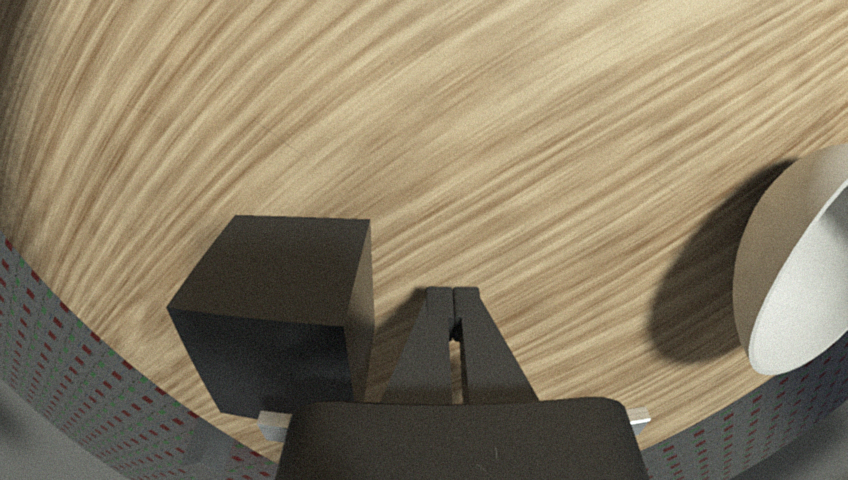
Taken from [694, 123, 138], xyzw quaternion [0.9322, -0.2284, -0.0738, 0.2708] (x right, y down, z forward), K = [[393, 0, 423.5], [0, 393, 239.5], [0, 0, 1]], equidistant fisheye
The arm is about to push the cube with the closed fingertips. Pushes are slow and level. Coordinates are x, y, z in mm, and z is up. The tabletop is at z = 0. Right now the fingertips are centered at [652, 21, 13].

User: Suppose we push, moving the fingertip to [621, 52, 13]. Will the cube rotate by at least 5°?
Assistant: Yes.
